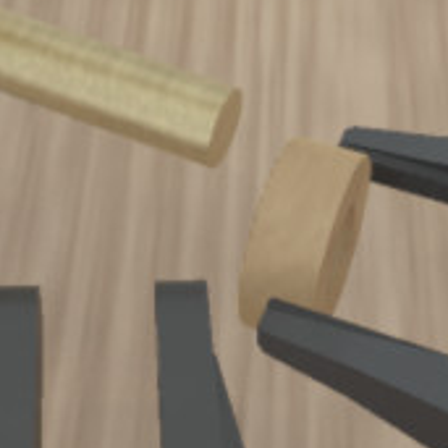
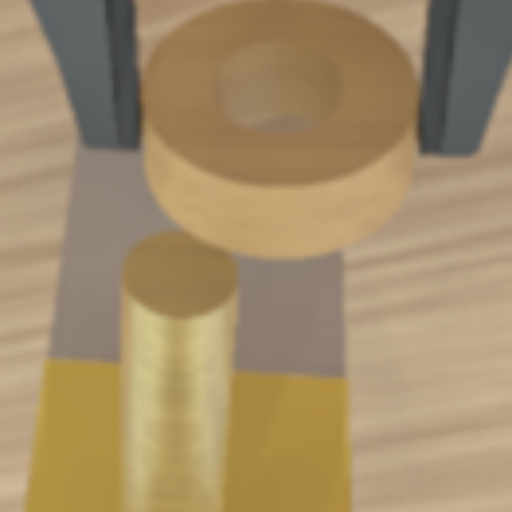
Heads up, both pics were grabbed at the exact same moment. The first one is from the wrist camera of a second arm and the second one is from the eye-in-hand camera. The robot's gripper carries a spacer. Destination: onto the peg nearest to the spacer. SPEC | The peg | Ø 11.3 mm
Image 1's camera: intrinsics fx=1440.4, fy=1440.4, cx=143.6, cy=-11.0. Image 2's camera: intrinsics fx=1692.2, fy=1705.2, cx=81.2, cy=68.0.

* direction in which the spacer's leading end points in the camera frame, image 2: [0.07, 0.74, 0.67]
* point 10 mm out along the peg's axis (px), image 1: (295, 153)
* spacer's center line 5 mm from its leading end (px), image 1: (308, 241)
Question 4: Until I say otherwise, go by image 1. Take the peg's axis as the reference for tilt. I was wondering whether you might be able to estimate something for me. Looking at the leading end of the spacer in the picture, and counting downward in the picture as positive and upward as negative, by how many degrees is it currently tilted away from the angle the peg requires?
+3°
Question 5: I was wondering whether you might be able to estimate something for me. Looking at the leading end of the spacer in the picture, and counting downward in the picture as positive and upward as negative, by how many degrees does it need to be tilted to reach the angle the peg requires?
-3°
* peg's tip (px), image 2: (180, 273)
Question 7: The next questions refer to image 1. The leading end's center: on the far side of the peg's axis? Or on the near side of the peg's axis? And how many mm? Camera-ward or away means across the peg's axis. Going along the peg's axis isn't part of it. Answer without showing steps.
1.1 mm to the near side
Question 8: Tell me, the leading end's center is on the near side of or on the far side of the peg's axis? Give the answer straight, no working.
near side
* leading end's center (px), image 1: (270, 229)
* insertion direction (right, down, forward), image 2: [0.01, 0.74, 0.67]
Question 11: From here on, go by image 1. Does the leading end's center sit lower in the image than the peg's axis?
yes
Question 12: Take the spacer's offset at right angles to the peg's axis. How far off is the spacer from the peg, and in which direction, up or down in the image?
10.3 mm down
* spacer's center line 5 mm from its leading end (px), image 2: (278, 120)
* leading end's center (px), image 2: (277, 159)
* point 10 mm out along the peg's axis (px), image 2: (183, 200)
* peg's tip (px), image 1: (225, 128)
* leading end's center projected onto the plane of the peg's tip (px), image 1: (197, 202)
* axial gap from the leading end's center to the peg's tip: 10.4 mm
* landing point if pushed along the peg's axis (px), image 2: (271, 234)
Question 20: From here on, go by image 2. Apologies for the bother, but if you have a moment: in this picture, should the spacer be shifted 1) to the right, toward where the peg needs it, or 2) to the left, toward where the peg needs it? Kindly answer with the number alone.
2
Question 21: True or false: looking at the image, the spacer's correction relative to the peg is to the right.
False
